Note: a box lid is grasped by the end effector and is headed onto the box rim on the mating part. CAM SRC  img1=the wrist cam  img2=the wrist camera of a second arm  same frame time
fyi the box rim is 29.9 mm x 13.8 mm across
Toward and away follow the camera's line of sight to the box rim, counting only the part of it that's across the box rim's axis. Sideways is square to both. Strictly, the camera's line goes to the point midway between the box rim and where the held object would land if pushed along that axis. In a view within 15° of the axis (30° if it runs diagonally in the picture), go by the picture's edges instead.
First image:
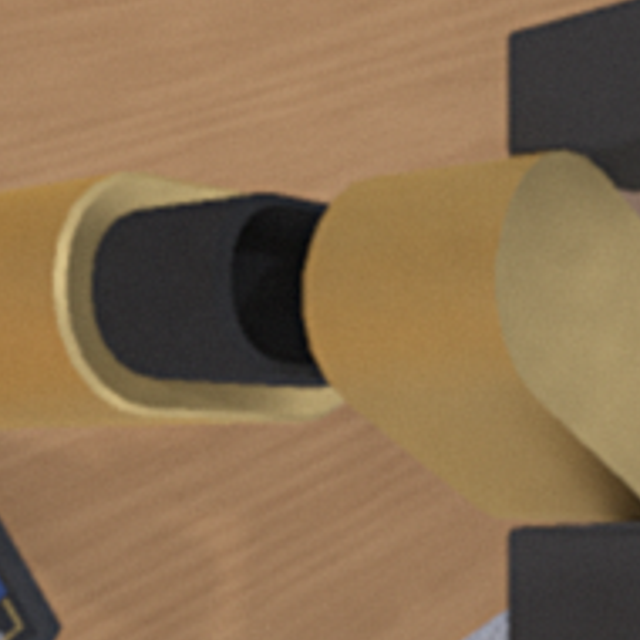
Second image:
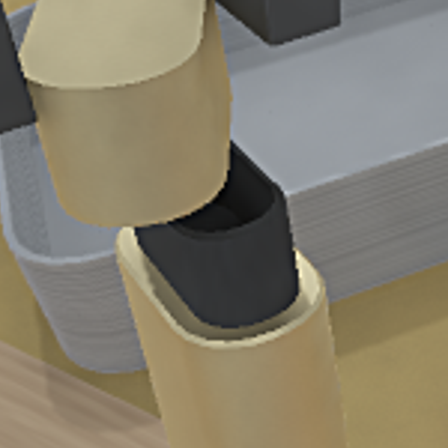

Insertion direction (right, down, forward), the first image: [-0.83, 0.00, 0.56]
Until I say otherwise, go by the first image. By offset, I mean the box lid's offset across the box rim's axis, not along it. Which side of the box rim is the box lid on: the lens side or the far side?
the far side
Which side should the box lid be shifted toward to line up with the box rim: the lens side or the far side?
the lens side
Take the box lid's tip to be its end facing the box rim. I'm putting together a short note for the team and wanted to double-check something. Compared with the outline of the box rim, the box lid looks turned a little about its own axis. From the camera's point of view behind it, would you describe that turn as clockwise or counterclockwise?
Clockwise
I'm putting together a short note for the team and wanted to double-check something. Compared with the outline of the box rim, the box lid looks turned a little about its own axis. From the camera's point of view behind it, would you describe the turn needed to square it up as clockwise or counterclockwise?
Counterclockwise
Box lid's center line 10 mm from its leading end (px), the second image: x=133, y=67
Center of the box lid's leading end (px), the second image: x=151, y=142
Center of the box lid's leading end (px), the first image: x=447, y=357
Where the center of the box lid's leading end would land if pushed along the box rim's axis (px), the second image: x=164, y=198
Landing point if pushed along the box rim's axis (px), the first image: x=370, y=361
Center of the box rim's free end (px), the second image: x=197, y=175
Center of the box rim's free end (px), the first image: x=351, y=293
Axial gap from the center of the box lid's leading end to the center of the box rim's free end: 8.0 mm
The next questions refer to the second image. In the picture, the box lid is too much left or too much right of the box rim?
Too much left
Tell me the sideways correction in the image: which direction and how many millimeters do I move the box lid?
Right, 4.4 mm
